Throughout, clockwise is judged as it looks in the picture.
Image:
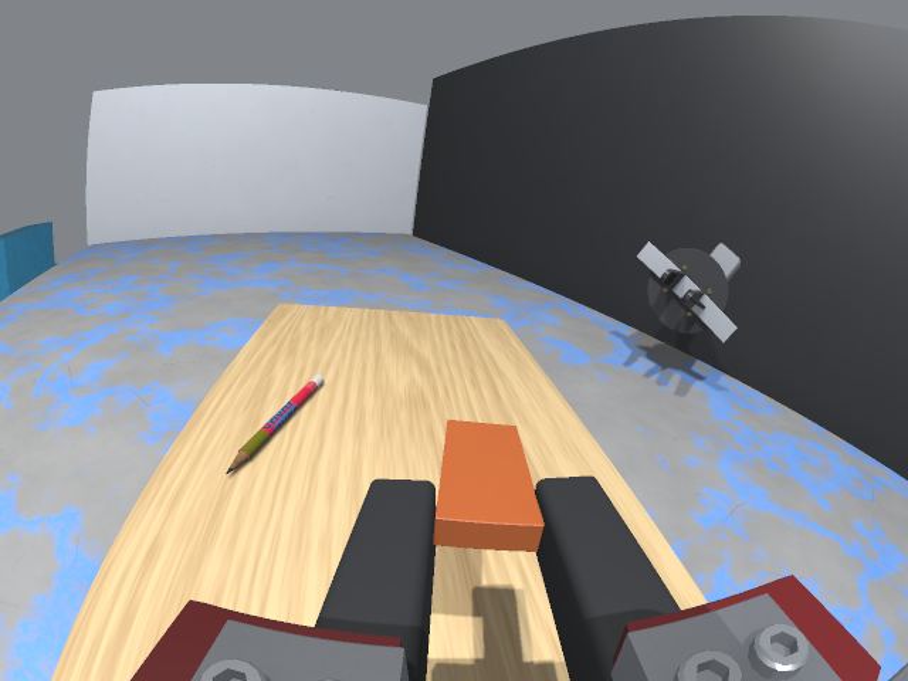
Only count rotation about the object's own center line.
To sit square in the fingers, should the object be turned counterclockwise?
yes
